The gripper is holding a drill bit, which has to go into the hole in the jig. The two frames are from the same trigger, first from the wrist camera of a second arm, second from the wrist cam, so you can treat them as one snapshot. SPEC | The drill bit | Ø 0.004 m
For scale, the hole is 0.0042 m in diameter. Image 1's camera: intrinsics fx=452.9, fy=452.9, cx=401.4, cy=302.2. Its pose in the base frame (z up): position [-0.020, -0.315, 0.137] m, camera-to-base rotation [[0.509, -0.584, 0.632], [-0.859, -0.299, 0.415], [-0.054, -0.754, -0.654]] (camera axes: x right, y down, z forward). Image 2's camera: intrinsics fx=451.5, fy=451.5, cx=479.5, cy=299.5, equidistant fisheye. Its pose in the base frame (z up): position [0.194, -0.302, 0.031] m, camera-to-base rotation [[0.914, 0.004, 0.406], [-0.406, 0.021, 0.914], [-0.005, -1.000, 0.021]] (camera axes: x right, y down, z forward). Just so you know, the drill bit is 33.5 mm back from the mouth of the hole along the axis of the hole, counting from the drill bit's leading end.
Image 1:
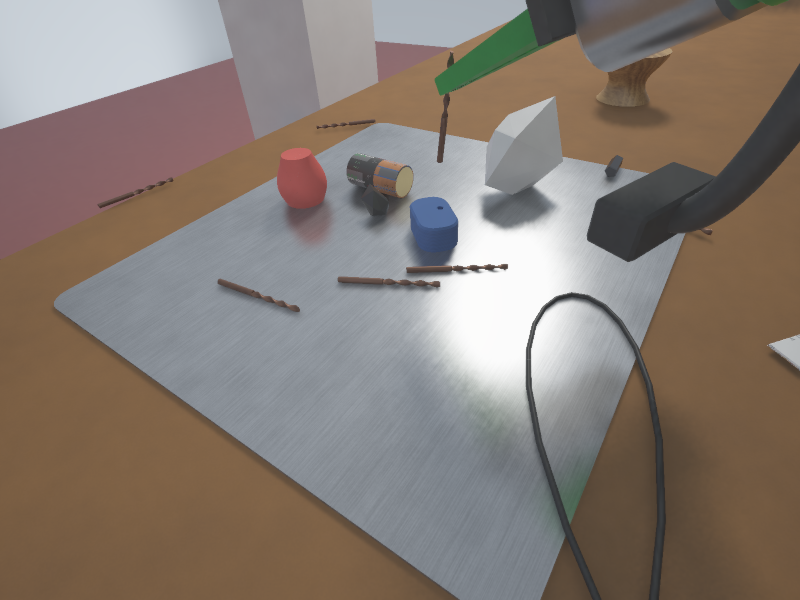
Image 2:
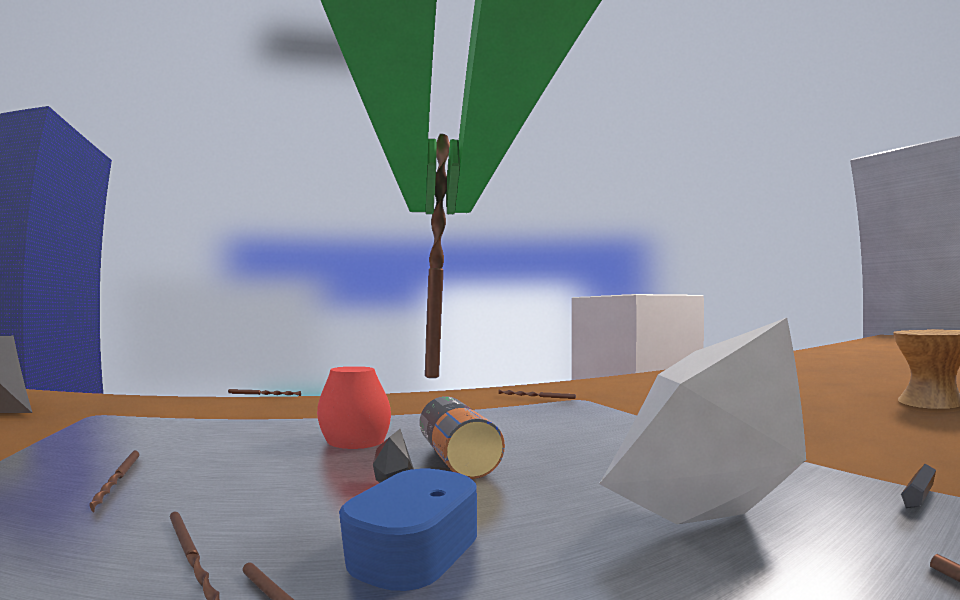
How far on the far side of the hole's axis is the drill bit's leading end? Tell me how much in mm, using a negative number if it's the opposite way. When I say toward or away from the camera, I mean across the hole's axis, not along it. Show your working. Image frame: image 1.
Image 1: bottom at [439, 161], hole at [440, 207]
Image 2: bottom at [431, 377], hole at [436, 493]
Let g be the gap along the axis, d the offset away from image 1's camera, and s the offset to the right in image 1
s ≈ -0.4 mm
In image 1 it looks 29.0 mm out along the axis: 0.87 g + 0.49 d = 29.0
In image 2 it looks -0.6 mm across the axis (right is positive): 0.71 d + 0.71 s = -0.6
Solving: g = 33.6 mm, d = -0.4 mm
Final answer: -0.4

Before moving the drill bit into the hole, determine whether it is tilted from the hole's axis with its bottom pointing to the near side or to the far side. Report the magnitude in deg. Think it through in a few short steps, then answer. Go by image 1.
Bottom at [439, 161]
50 mm back along its center line: [448, 79]
If it were straight, that would be at [439, 78]
The difference has a component of 1.0 px to the near side
At about 0.5 px/mm, that's 1.0 / 0.5 = 2.0 mm
Its upper end leans asin(2.0 / 50) = 2° that way, so its bottom points to the far side
Final answer: far side, 2°

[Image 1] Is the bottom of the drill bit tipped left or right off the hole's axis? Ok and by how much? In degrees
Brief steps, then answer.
Bottom at [439, 161]
50 mm back along its center line: [448, 79]
If it were straight, that would be at [439, 78]
The difference has a component of 9.0 px right
At about 1.76 px/mm, that's 9.0 / 1.76 = 5.1 mm
Its upper end leans asin(5.1 / 50) = 6° that way, so its bottom points left
Final answer: left, 6°

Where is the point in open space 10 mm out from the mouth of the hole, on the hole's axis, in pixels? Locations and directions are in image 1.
[440, 194]

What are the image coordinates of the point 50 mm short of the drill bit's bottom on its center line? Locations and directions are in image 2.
[440, 188]

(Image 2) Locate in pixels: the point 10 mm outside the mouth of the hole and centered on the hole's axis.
[435, 460]

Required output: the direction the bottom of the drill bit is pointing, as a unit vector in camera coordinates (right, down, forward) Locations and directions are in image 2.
[-0.05, 1.00, 0.07]

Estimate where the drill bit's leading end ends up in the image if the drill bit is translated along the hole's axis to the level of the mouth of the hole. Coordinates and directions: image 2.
[434, 493]

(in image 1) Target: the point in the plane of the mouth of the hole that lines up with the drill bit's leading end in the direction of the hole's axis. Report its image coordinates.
[439, 208]
